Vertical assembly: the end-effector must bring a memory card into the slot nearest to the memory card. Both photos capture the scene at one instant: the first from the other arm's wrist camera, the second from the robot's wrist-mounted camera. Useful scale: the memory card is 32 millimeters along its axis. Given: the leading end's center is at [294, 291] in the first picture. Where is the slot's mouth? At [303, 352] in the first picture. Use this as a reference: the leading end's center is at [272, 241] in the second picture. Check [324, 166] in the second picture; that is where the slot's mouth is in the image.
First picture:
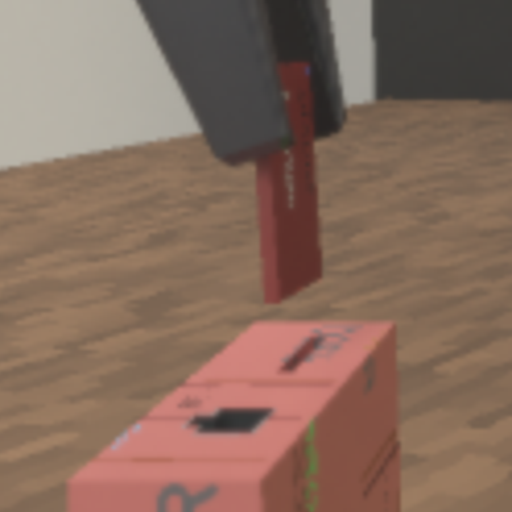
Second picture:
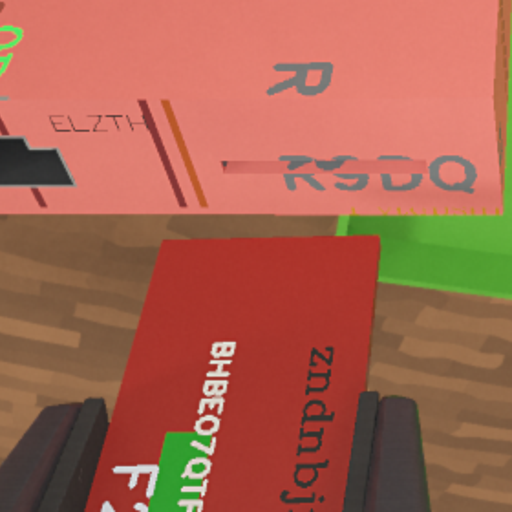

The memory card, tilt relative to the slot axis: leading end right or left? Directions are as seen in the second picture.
Left

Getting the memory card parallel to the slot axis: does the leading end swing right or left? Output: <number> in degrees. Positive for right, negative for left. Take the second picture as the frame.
2

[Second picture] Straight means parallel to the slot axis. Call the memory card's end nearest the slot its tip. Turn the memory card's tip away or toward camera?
toward

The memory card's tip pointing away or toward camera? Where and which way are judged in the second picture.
away

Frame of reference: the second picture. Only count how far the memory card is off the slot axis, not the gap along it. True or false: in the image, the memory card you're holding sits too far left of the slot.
True

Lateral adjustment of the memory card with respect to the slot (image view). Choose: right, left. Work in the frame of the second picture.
Right

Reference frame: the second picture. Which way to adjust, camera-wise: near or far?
Near.

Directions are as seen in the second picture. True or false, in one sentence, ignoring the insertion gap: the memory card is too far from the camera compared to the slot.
True, it is too far from the camera.
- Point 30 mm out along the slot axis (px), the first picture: [297, 145]
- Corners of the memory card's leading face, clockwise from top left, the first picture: [264, 304], [309, 279], [323, 278], [279, 303]
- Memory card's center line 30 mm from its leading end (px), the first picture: [280, 79]
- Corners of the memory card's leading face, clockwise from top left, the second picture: [162, 238], [379, 233], [381, 245], [166, 250]
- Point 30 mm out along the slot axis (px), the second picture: [272, 432]
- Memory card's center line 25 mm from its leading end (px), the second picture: [227, 479]
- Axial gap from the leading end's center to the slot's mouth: 9.8 mm
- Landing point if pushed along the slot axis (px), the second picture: [289, 166]
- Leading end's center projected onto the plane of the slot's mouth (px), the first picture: [297, 359]
